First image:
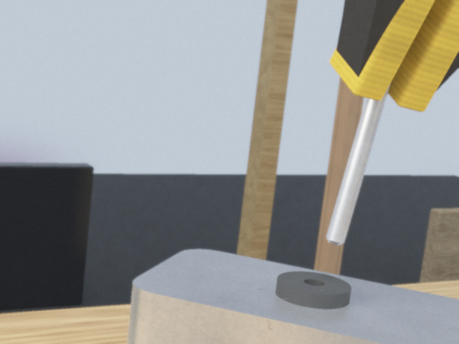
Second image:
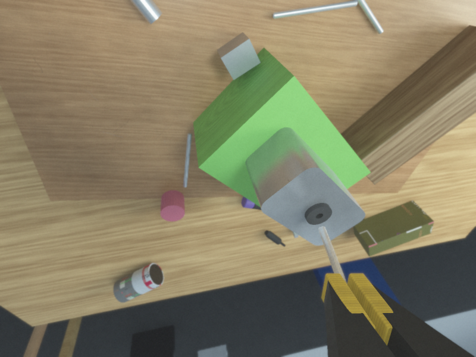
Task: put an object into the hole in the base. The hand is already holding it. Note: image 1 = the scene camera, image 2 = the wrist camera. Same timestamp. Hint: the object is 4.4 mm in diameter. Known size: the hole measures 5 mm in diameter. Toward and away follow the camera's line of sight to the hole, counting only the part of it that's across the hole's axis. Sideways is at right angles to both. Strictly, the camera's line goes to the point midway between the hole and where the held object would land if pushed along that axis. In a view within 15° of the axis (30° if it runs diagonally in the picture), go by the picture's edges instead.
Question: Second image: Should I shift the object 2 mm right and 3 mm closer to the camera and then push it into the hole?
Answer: Not yet. That move goes the wrong way. Swing the object's back end 7° right and 6° farther from the camera, pivoting on its tip. Shift the object 2 mm right and 3 mm farther from the camera. Then slide it straight in.
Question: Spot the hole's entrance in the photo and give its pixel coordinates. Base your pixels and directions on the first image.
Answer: (314,282)
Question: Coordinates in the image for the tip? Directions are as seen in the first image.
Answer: (334,243)
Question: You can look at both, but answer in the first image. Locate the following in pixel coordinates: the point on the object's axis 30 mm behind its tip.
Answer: (369,119)
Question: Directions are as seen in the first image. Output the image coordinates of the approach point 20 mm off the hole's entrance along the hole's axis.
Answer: (325,200)
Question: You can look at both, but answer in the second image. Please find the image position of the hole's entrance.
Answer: (319,216)
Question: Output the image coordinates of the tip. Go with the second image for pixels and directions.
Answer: (321,227)
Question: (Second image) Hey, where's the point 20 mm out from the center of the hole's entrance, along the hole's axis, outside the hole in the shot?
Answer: (333,241)
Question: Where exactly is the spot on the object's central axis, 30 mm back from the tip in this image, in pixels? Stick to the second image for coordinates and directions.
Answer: (337,271)
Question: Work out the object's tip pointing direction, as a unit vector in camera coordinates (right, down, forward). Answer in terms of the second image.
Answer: [-0.04, -0.62, 0.78]
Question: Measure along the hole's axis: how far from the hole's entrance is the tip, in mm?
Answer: 10 mm
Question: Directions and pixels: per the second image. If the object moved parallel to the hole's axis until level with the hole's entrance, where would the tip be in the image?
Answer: (314,215)
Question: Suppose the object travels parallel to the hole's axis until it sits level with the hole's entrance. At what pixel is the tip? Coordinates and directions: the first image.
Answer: (328,283)
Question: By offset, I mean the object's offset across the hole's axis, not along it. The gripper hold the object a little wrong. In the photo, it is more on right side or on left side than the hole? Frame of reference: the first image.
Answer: Right side
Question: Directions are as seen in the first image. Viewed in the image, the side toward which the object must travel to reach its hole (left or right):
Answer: Left
